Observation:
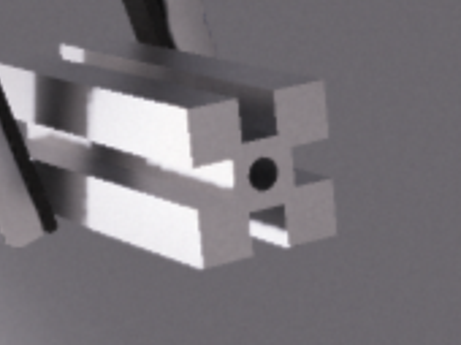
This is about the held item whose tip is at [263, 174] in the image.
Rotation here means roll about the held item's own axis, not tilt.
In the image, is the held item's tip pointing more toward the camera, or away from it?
Toward
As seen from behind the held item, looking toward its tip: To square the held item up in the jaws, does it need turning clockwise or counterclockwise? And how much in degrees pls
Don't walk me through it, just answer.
Clockwise, 15°
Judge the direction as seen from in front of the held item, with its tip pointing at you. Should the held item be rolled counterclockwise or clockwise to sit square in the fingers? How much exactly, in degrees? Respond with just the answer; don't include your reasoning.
Counterclockwise, 15°
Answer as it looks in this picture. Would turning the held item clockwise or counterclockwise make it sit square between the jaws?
Counterclockwise
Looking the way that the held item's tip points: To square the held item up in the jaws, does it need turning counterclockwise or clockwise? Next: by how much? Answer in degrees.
Clockwise, 15°
